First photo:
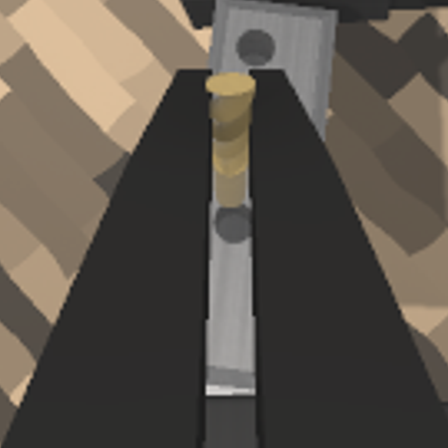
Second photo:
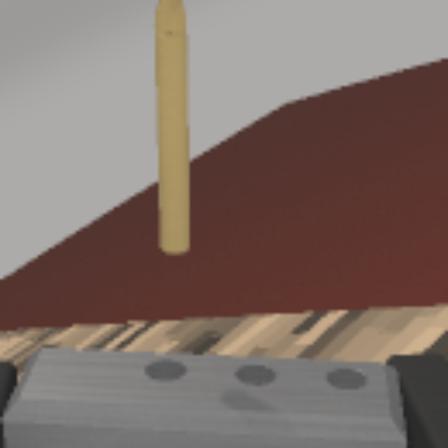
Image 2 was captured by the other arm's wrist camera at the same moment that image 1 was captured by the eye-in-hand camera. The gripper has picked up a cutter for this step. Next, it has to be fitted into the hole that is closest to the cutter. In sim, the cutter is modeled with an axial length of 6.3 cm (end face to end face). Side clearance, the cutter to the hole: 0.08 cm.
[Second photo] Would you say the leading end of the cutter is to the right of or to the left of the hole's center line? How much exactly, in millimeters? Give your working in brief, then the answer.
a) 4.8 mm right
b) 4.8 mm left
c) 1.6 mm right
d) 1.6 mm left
Leading end at (175, 249), hole at (165, 369)
Gap along the axis ≈ 17.7 mm
Pushed straight in, it lands at (177, 367)
Its miss has a component of 11.8 px to the right
Scale that way ≈ 7.31 px/mm
Offset = 11.8 / 7.31 = 1.6 mm
Answer: c
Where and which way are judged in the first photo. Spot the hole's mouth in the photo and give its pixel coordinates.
(234, 221)
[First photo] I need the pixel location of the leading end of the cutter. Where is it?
(230, 192)
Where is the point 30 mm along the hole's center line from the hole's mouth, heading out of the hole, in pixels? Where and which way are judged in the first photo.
(235, 192)
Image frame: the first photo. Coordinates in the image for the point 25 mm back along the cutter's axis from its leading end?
(230, 161)
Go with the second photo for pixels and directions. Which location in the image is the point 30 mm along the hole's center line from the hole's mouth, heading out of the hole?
(160, 160)
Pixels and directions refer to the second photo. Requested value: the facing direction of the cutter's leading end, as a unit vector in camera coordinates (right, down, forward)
[0.03, 0.85, 0.52]
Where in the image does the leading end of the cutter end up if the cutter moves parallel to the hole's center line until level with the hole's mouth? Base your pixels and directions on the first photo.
(230, 209)
